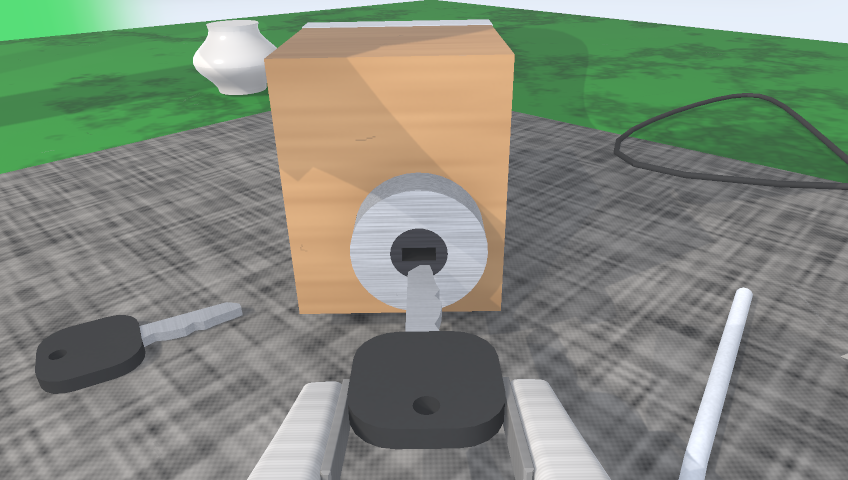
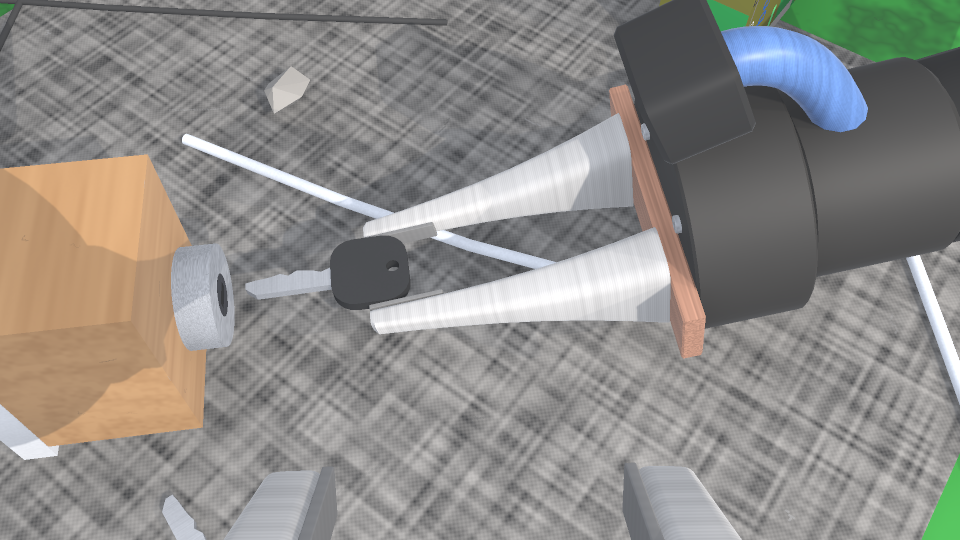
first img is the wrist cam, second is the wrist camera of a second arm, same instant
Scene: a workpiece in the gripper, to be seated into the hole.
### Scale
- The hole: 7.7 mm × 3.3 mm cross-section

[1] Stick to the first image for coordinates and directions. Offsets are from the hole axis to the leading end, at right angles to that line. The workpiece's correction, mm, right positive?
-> -1.3 mm

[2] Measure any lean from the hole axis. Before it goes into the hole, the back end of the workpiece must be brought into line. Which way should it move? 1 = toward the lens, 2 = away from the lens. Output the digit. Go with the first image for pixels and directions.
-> 2

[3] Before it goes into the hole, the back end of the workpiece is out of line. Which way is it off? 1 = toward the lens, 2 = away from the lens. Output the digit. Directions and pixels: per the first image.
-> 1
